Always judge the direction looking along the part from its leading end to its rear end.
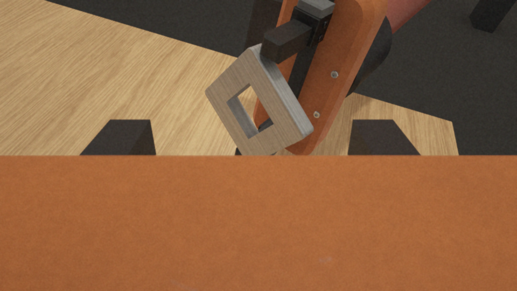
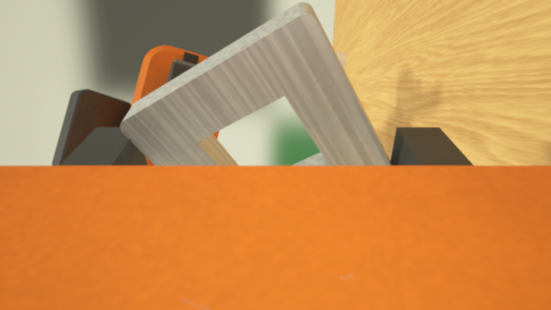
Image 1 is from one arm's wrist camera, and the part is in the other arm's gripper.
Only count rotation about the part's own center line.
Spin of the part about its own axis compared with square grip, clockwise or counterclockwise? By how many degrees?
Clockwise, 31 degrees

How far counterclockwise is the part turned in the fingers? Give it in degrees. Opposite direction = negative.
-31
